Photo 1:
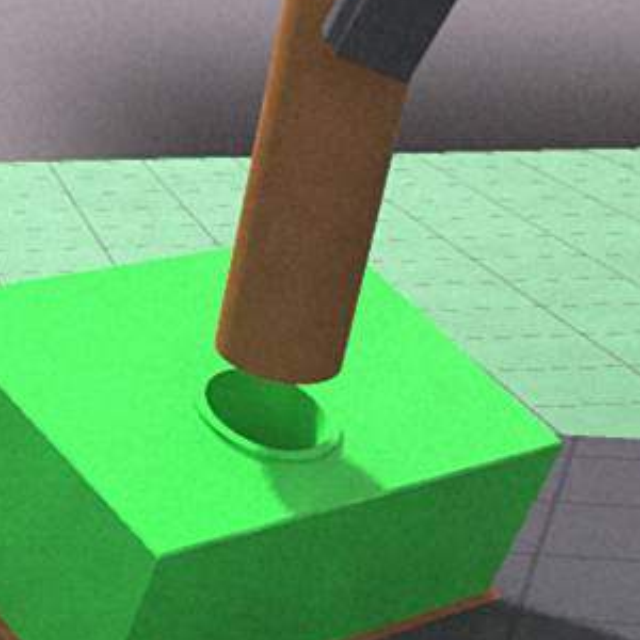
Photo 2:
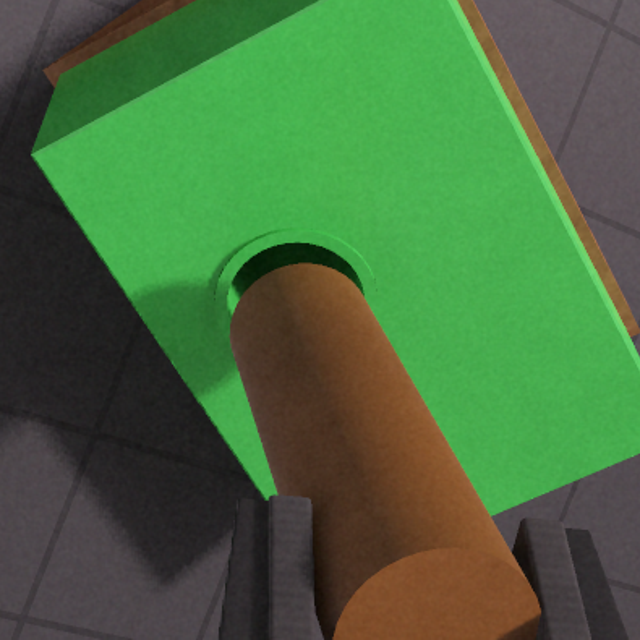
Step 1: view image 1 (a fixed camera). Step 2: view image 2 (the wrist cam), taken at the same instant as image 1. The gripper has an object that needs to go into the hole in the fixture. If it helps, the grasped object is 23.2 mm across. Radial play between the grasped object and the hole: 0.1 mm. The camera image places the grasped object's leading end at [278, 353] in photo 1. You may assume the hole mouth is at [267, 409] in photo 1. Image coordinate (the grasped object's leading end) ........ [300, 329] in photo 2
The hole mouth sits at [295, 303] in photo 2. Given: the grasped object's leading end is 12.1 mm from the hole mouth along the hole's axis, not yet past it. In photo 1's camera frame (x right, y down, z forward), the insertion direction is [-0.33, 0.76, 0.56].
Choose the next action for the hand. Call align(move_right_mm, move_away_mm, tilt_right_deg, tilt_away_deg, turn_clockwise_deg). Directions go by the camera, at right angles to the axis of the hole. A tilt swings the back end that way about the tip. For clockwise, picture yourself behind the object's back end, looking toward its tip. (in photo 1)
align(2.0, 0.5, 9, -6, 0)
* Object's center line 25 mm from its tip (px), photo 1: [307, 224]
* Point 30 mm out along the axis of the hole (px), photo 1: [323, 274]
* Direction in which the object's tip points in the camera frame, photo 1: [-0.20, 0.86, 0.47]
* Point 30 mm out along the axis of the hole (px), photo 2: [301, 401]
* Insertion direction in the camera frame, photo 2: [0.03, -0.43, 0.90]
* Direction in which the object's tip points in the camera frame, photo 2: [-0.12, -0.33, 0.94]
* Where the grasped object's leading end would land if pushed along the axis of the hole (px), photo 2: [298, 293]
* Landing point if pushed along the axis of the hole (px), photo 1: [256, 406]
